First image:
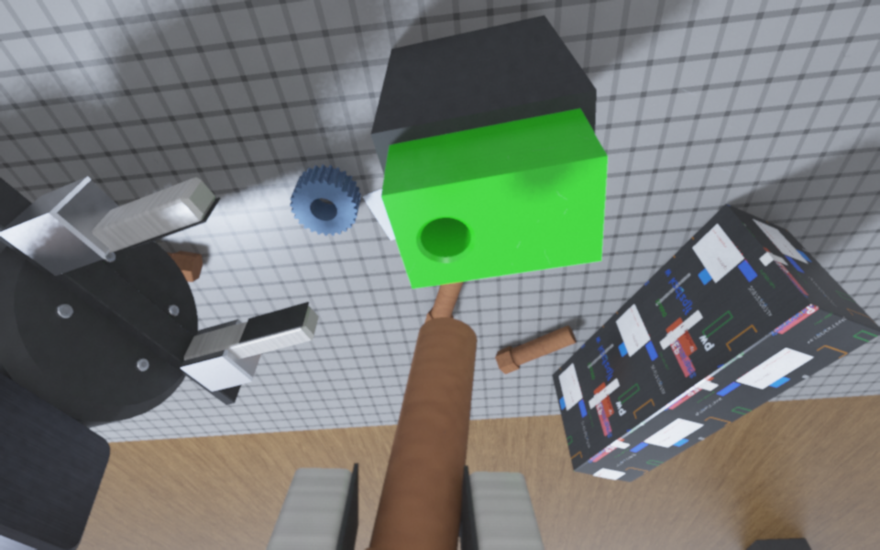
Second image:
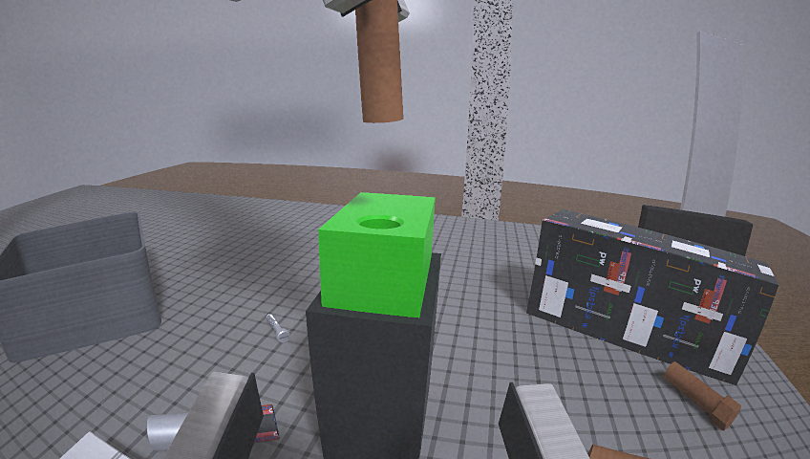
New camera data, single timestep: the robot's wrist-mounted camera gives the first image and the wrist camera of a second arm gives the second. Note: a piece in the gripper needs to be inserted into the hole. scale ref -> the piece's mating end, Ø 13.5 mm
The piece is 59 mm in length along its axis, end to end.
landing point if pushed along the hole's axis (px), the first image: [445, 241]
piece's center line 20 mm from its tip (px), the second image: [379, 60]
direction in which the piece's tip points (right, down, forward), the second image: [0.05, 0.91, 0.42]
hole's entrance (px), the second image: [380, 221]
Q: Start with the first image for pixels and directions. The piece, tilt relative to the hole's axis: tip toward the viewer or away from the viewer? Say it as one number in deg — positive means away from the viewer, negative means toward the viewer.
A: +3
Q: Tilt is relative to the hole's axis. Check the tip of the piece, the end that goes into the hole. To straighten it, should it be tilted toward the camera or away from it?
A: Toward the camera
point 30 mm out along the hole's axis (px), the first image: [447, 320]
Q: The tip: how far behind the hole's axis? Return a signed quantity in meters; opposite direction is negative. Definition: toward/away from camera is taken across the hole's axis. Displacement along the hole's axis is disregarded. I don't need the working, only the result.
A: 0.000
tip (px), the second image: [383, 119]
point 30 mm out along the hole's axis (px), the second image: [382, 135]
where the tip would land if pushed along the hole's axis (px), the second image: [380, 221]
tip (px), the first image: [447, 338]
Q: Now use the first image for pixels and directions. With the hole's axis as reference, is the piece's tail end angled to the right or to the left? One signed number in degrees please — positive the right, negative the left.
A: -8
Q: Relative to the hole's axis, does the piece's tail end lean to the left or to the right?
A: left
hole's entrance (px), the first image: [445, 240]
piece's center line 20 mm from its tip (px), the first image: [435, 415]
